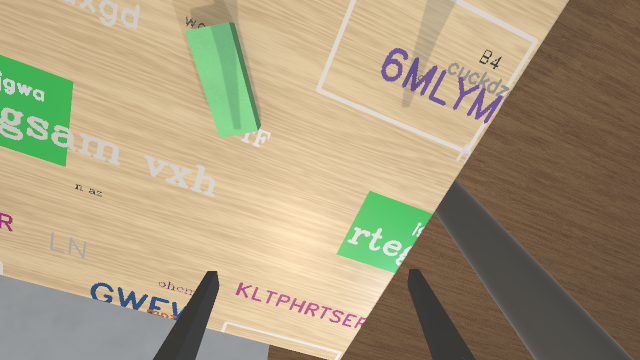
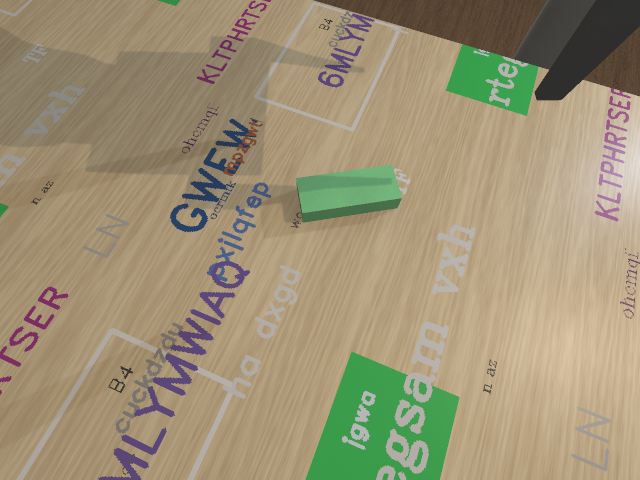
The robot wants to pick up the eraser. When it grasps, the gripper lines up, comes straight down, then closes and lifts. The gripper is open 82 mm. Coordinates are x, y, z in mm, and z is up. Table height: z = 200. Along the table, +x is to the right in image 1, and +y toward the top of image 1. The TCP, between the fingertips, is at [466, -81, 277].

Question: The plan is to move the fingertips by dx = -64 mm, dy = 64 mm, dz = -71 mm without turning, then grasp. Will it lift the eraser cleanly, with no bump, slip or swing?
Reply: Yes.

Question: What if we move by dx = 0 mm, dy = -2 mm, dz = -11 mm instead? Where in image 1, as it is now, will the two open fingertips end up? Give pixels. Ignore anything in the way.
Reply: [225, 264] and [401, 262]

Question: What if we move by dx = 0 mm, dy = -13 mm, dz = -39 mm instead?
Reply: [240, 248] and [387, 246]

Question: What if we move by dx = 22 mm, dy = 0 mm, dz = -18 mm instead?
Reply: [274, 251] and [443, 249]

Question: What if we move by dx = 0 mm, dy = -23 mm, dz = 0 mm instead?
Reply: [225, 318] and [403, 315]

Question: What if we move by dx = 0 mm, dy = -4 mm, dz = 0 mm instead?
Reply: [219, 286] and [407, 283]

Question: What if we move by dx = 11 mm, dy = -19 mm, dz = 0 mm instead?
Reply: [247, 310] and [426, 308]

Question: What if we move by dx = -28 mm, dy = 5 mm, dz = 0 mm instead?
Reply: [150, 270] and [344, 268]
